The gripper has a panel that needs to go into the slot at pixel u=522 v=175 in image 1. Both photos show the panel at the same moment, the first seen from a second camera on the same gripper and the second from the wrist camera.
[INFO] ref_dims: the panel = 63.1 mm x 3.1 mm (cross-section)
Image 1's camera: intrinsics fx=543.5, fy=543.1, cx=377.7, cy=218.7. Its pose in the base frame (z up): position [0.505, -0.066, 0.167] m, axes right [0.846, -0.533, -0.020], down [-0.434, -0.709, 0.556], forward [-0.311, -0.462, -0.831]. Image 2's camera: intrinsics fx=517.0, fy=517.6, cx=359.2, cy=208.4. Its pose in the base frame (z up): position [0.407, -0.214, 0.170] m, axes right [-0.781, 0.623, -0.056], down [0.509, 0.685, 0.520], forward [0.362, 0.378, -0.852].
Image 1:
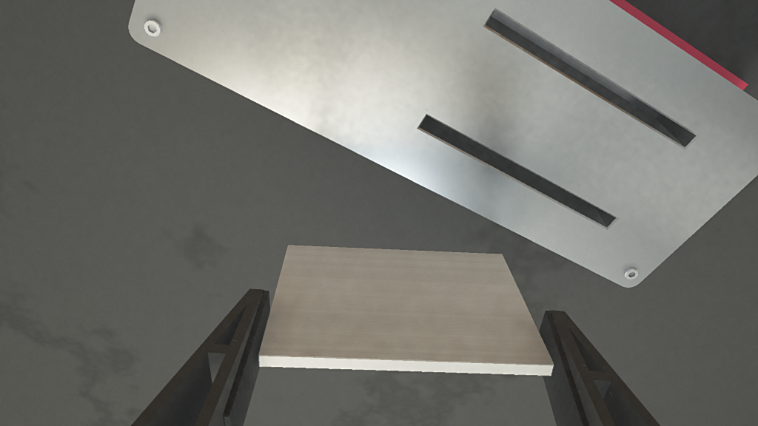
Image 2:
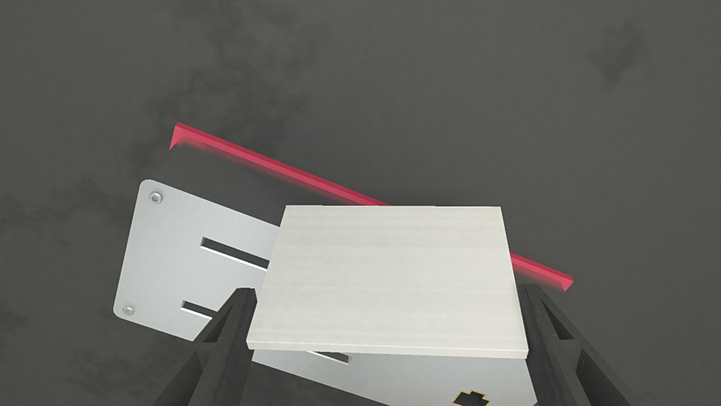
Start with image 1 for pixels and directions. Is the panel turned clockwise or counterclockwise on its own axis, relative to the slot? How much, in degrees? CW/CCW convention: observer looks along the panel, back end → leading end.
Counterclockwise, 26°
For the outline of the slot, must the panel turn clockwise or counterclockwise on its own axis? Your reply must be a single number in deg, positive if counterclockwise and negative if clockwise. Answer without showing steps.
-26
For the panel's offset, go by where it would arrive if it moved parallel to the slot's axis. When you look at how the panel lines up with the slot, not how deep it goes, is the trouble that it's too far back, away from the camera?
Yes
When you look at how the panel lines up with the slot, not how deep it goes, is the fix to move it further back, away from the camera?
No
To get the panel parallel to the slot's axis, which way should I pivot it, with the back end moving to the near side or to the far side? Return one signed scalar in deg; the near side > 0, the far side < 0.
-8
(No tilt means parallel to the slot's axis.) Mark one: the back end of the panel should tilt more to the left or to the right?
left
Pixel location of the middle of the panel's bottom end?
(395, 253)
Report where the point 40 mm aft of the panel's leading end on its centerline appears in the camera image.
(404, 338)
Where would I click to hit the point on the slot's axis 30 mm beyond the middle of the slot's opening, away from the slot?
(549, 240)
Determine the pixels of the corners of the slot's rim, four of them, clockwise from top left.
(426, 115), (616, 218), (607, 228), (418, 127)
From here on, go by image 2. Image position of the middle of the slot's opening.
(294, 275)
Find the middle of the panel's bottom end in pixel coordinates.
(391, 209)
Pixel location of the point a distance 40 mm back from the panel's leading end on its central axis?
(385, 317)
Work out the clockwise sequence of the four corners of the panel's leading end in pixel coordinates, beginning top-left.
(286, 204), (500, 206), (499, 214), (288, 212)
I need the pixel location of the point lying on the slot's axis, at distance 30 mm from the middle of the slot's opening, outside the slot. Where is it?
(277, 341)
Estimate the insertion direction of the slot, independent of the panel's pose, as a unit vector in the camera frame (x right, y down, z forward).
[0.06, -0.52, 0.85]
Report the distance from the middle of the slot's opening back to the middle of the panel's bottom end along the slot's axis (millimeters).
3.1 mm
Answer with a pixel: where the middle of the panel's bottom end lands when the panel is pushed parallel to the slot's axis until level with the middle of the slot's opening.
(391, 204)
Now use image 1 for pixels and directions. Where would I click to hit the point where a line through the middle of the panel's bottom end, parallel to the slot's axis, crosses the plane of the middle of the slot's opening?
(395, 247)
